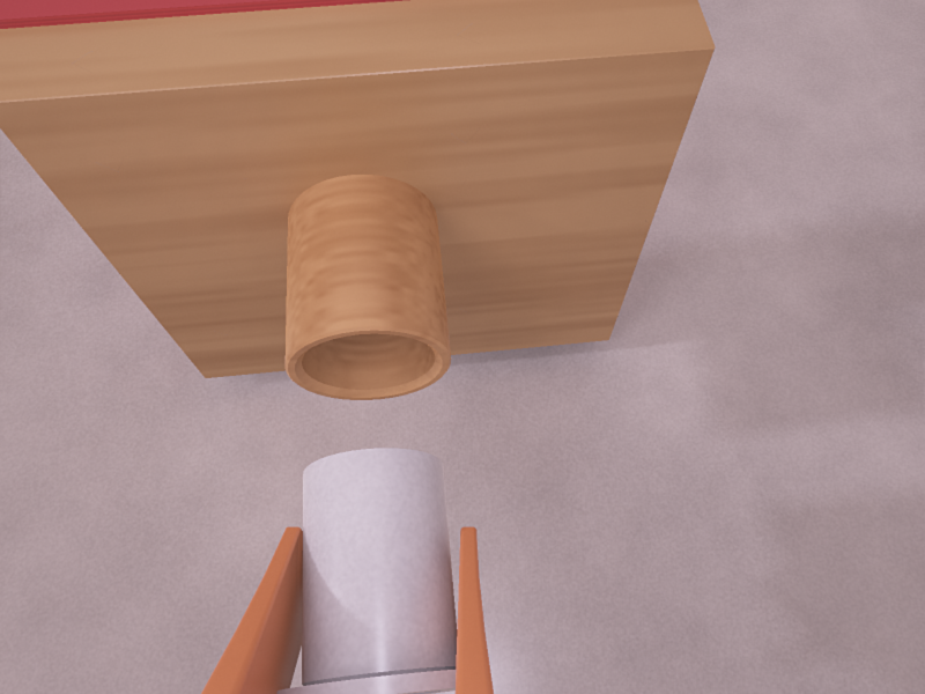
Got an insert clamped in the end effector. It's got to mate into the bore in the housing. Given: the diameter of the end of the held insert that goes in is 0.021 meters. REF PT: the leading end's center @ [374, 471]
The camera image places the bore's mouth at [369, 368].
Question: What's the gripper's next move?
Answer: It's lined up and straight, so guide it straight in.
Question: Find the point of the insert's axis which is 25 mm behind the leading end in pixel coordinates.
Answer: [381, 648]
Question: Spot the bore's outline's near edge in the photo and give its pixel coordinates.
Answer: [368, 337]
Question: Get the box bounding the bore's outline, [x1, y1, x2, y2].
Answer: [302, 337, 435, 395]
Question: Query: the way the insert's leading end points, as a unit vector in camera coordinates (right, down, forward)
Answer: [-0.10, -0.89, 0.45]
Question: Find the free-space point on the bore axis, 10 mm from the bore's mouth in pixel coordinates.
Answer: [372, 426]
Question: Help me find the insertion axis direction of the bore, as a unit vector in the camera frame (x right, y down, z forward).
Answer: [-0.11, -0.88, 0.46]
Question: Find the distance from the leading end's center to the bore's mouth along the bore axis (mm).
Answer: 17.3 mm
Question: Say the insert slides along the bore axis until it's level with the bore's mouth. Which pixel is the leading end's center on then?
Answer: [369, 368]
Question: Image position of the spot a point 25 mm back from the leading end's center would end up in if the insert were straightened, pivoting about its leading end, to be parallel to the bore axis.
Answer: [381, 648]
